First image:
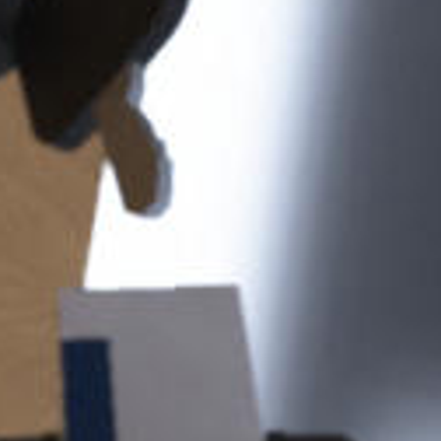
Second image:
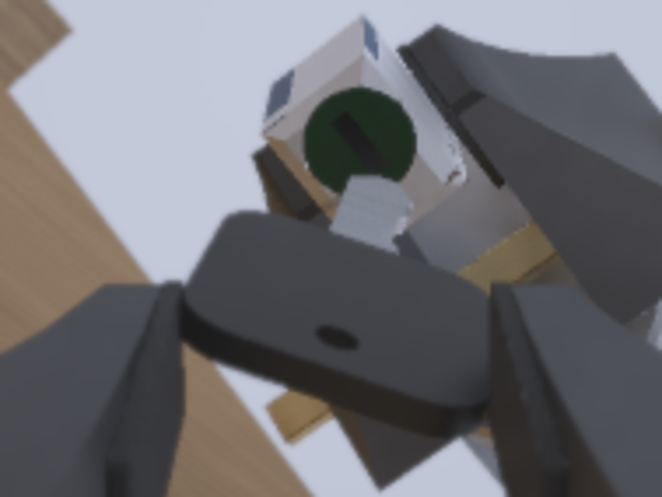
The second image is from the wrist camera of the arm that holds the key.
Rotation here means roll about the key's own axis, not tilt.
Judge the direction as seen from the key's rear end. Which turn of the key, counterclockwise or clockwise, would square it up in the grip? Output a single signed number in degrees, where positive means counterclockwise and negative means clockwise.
+17
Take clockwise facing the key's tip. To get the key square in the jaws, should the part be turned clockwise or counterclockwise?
Clockwise
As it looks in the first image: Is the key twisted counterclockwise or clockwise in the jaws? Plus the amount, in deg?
17 degrees counterclockwise
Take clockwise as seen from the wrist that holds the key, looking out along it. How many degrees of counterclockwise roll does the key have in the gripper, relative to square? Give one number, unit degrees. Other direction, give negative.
-17
